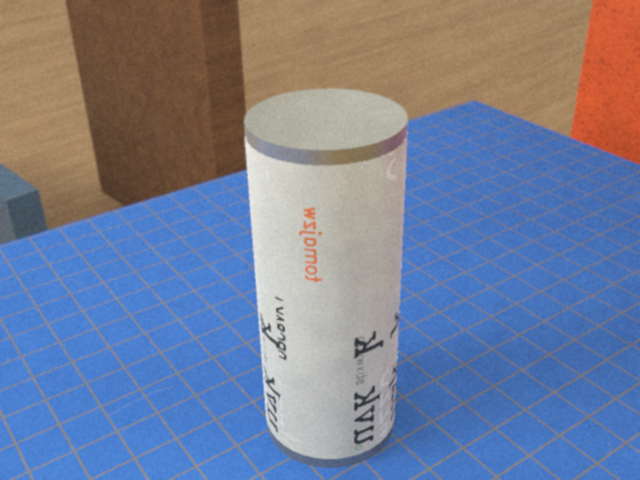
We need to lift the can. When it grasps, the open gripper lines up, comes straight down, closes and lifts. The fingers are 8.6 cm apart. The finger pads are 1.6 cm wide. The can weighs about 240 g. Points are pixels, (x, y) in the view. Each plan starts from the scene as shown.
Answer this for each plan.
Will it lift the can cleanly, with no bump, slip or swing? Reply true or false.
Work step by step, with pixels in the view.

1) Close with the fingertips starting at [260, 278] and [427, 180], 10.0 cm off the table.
Way in: clear.
The fingers overlap it by 3.4 cm from their tips.
Width at the pads: 5.1 cm
Once gripped, the pads press on it about 15° from head-on.
Weight: about 240 g
Center of mass: [328, 286], 1.3 cm horizontally from the middle of where it's gripped
The pads can hold that.
Answer: true

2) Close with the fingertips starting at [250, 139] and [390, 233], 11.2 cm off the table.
Way in: clear.
The fingers overlap it by 2.2 cm from their tips.
Width at the pads: 5.2 cm
Once gripped, the pads press on it head-on.
Weight: about 240 g
Center of mass: [328, 286], 0.6 cm horizontally from the middle of where it's gripped
The pads can hold that.
Answer: true
